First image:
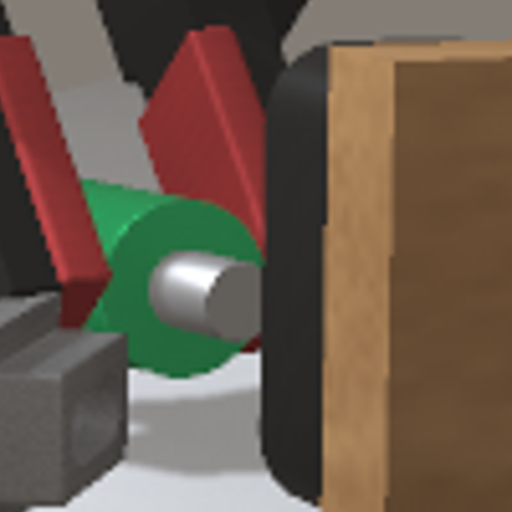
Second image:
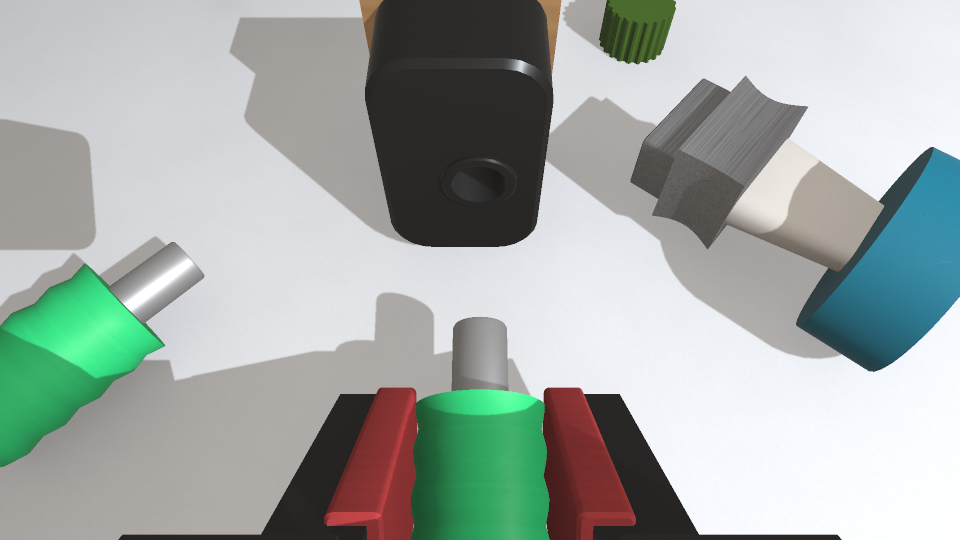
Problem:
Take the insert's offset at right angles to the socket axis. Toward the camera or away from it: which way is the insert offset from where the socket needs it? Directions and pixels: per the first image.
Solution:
Away
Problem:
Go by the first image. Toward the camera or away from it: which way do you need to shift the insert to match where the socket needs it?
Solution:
Toward
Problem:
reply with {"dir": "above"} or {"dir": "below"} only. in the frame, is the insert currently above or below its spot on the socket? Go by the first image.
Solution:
{"dir": "below"}
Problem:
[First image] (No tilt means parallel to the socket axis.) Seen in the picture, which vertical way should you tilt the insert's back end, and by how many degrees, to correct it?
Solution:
Up, 3.0°
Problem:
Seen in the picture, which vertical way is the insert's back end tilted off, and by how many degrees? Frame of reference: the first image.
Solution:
Down, 3.0°
